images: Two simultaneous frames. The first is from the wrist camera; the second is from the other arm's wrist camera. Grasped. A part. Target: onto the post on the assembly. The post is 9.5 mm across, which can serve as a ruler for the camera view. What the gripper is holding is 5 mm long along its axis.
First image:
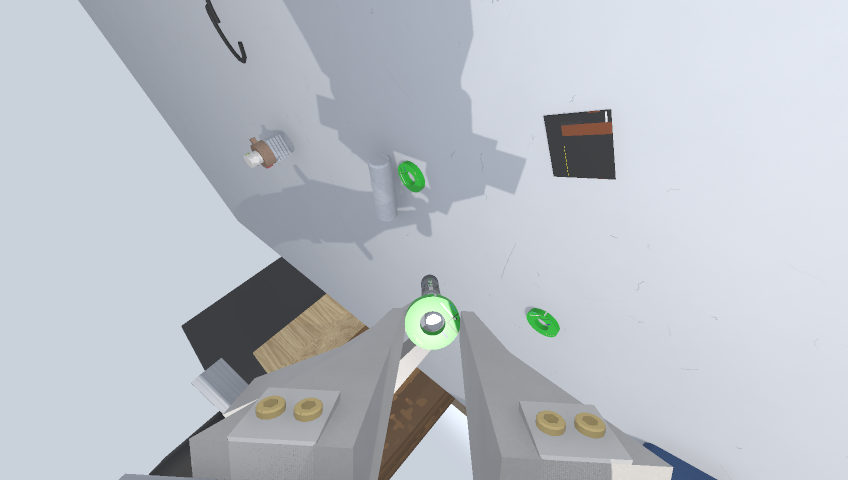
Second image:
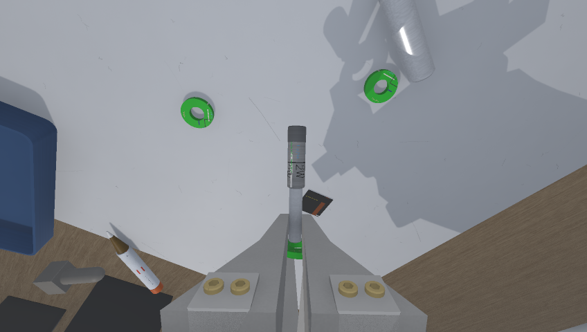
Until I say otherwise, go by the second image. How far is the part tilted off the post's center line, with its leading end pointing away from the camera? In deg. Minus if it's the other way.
0

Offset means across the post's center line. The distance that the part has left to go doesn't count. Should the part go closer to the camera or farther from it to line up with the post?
Closer

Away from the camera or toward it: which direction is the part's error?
Away from the camera.
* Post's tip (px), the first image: (433, 322)
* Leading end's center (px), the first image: (432, 319)
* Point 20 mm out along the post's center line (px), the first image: (435, 337)
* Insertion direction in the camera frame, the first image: [-0.02, -0.14, 0.99]
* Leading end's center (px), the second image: (298, 244)
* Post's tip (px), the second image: (294, 240)
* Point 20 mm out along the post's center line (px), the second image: (294, 267)
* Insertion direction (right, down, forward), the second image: [0.02, -1.00, -0.08]
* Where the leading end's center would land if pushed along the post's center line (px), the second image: (298, 240)
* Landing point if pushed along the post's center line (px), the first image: (432, 317)
